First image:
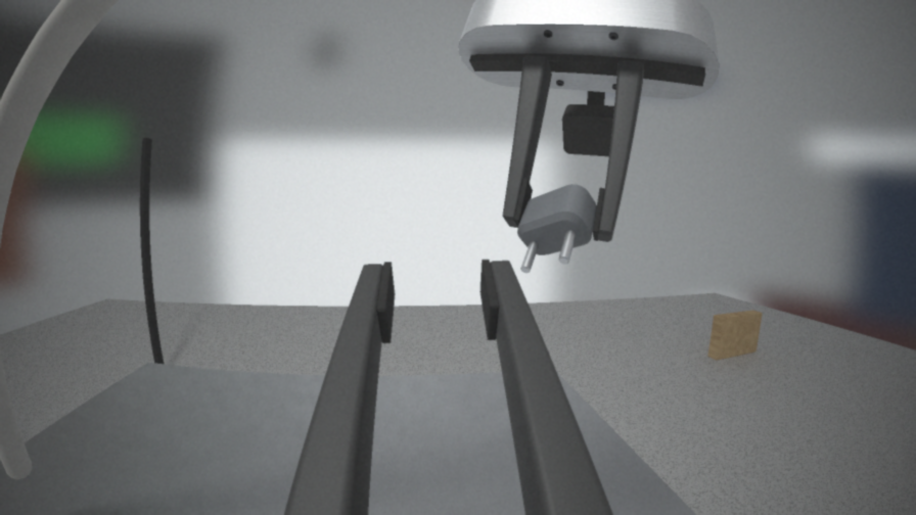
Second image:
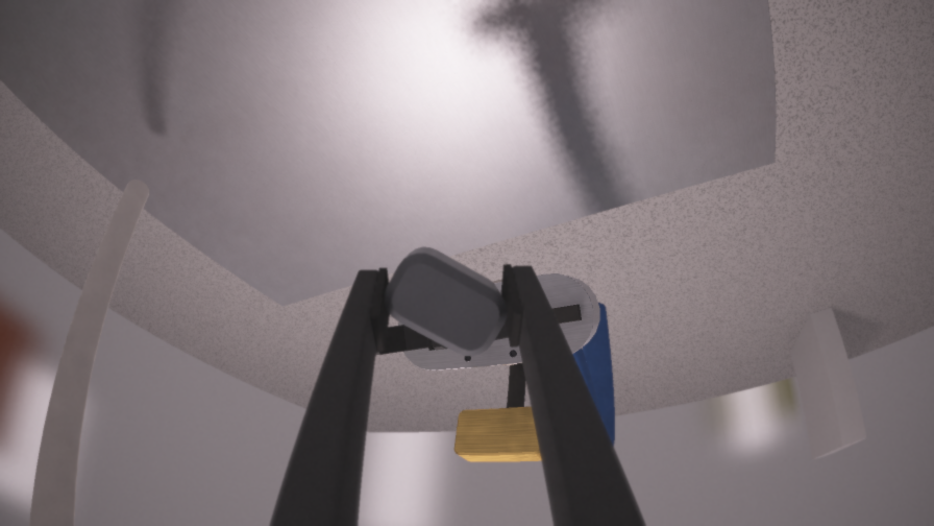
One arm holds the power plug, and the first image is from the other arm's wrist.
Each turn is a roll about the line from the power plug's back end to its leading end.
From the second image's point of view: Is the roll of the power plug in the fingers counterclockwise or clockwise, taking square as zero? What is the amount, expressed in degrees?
31° clockwise

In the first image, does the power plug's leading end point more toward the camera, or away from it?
Toward

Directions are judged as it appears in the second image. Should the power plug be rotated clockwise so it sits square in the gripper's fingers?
No

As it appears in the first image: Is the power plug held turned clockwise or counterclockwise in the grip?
Counterclockwise

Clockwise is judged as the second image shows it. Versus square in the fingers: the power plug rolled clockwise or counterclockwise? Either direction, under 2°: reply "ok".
Clockwise
